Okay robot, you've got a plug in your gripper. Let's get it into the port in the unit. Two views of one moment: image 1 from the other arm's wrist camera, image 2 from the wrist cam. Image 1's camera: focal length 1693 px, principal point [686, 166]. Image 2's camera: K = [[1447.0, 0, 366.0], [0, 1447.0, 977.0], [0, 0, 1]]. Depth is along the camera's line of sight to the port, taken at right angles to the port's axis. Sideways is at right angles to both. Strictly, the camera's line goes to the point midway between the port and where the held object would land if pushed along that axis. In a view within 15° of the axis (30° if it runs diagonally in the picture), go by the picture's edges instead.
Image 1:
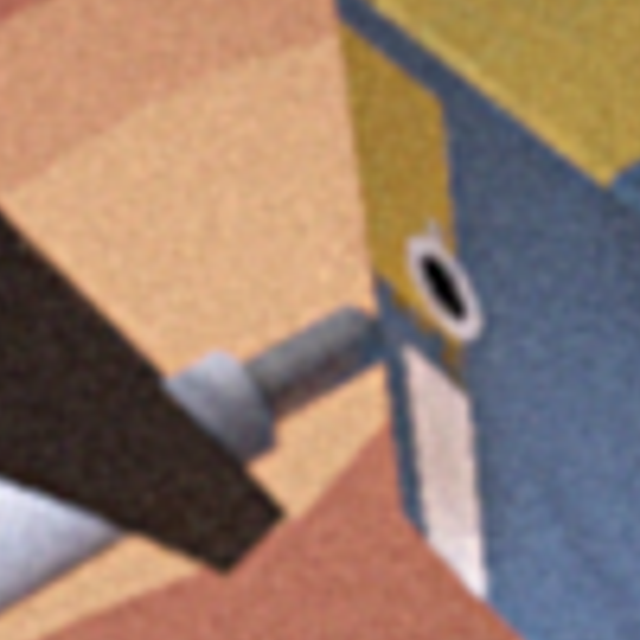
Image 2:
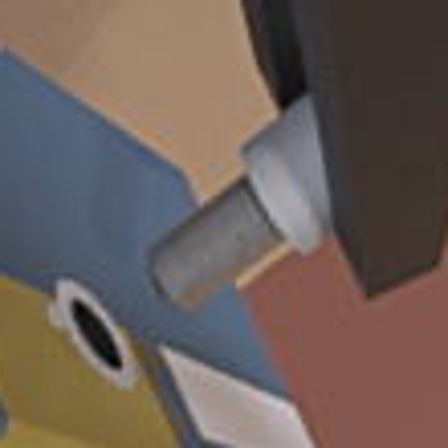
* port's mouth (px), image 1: [443, 287]
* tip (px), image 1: [371, 329]
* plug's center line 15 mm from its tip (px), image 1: [197, 429]
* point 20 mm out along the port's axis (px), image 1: [220, 415]
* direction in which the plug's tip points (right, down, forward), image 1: [0.74, -0.43, 0.52]
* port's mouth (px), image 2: [96, 335]
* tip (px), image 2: [162, 285]
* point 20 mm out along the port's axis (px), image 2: [298, 183]
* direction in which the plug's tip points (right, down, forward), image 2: [-0.83, 0.39, 0.41]
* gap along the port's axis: 6.8 mm
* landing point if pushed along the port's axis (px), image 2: [96, 335]
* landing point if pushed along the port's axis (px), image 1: [443, 287]

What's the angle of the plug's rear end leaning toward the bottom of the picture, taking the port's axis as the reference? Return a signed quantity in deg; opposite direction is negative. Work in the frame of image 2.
0
